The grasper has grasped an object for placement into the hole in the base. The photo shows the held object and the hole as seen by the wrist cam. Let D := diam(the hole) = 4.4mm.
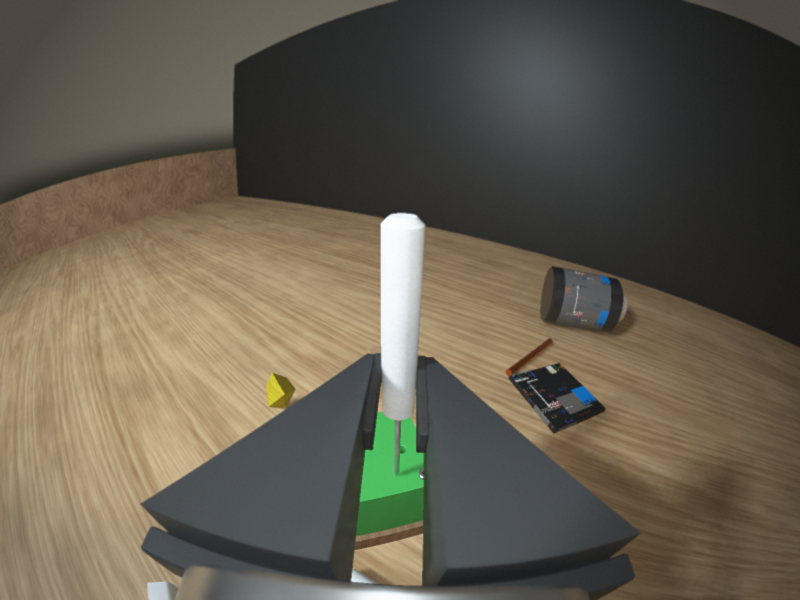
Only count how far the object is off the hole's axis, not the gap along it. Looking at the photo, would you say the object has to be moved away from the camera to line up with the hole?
Yes
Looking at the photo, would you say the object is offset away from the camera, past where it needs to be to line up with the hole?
No
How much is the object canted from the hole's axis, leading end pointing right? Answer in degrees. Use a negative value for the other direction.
+1
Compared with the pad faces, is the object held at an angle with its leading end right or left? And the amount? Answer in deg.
1° right
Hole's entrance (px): (401, 449)
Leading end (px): (396, 475)
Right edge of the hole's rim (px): (406, 449)
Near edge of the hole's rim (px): (401, 453)
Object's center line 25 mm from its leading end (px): (397, 438)
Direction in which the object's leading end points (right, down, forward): [-0.02, 0.90, 0.44]
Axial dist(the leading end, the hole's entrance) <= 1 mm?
Yes
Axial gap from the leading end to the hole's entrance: 0.2 mm
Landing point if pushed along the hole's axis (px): (396, 475)
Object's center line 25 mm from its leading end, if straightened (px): (399, 438)
